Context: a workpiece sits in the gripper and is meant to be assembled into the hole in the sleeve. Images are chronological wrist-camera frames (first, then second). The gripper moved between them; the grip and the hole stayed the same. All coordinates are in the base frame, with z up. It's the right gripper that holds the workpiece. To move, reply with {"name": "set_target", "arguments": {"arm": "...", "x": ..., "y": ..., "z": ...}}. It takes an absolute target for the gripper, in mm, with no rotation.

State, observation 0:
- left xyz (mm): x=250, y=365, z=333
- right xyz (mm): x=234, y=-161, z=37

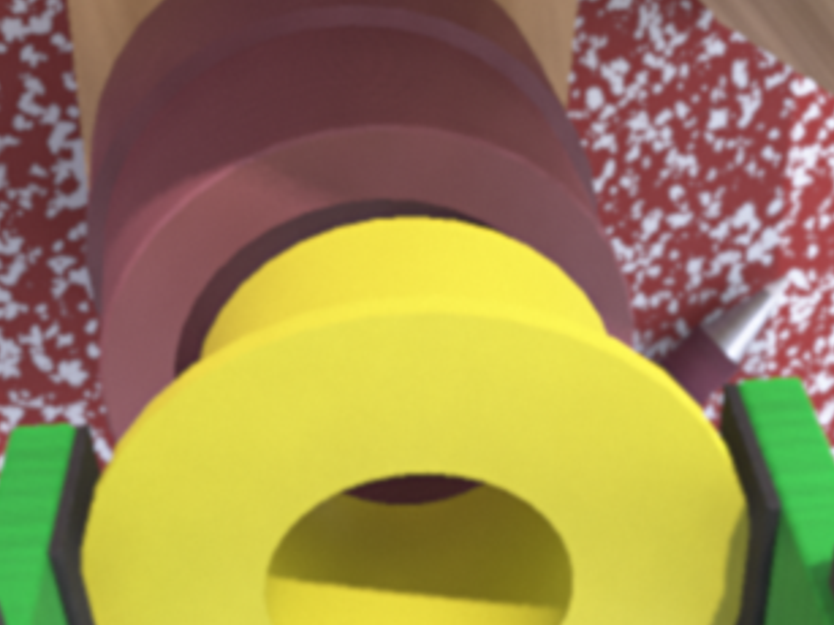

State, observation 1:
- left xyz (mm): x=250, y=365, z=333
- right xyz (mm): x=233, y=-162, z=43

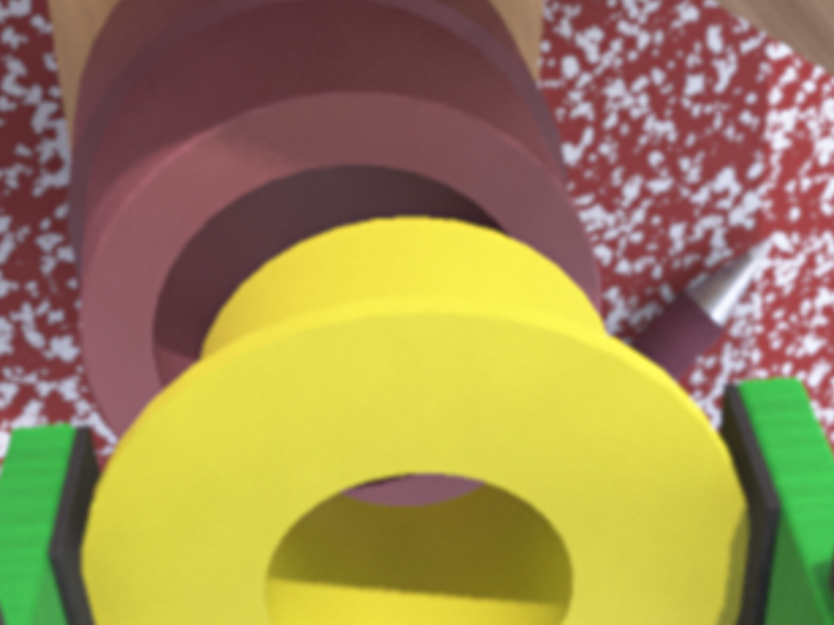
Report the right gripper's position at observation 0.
x=234, y=-161, z=37
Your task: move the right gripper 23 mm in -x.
{"name": "set_target", "arguments": {"arm": "right", "x": 210, "y": -162, "z": 43}}
